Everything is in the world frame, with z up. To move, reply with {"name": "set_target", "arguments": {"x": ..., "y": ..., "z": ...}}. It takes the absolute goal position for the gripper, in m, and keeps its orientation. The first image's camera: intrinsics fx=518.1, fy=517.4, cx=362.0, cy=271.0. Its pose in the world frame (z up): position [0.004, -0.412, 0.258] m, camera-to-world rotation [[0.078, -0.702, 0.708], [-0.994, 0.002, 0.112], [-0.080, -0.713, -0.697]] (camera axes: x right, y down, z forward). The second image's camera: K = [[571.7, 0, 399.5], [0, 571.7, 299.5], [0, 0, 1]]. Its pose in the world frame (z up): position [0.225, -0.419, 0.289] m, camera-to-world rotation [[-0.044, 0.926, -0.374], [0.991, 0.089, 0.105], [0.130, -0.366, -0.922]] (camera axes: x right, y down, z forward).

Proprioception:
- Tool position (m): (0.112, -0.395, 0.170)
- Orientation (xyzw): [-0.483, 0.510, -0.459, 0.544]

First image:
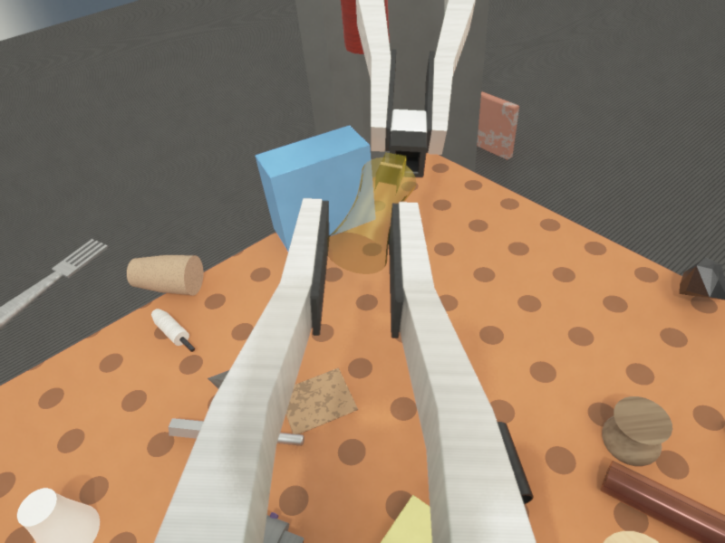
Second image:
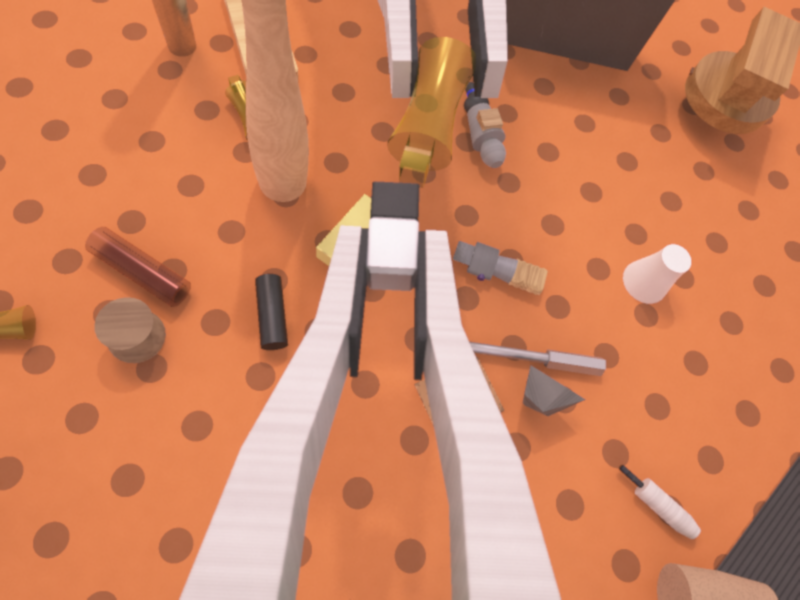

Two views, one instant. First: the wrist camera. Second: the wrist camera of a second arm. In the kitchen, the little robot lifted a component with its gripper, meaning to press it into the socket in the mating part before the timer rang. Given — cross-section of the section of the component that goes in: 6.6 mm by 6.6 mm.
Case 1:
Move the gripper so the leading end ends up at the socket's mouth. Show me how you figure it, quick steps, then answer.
Now at (0.112, -0.395, 0.170)
Move by (0.004, -0.004, -0.002)
x: 0.112 + 0.004 = 0.116
y: -0.395 - 0.004 = -0.399
z: 0.170 - 0.002 = 0.168
Answer: {"name": "set_target", "arguments": {"x": 0.116, "y": -0.399, "z": 0.168}}
